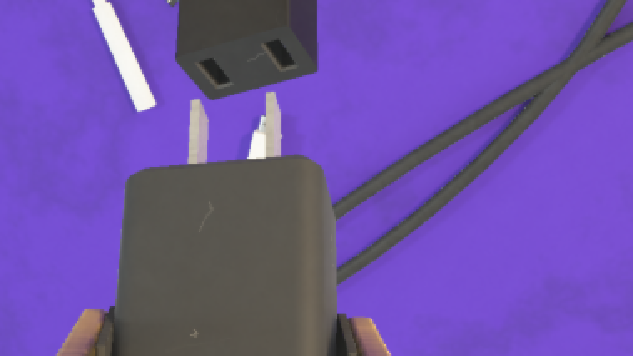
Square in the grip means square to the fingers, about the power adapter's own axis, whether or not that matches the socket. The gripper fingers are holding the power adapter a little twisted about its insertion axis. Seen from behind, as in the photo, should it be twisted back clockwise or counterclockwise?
Clockwise

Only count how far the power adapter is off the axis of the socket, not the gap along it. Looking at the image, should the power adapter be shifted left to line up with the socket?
No

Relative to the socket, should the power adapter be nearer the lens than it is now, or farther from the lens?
Farther

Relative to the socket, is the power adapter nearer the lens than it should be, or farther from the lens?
Nearer

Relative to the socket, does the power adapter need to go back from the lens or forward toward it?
Back from the lens, 1.9 mm.

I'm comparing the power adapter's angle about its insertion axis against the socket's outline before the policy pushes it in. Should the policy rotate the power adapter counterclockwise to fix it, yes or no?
Yes.

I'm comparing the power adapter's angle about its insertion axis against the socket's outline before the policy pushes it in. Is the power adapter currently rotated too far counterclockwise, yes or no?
No.

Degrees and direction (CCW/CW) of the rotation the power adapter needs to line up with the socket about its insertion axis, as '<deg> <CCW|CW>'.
15 CCW
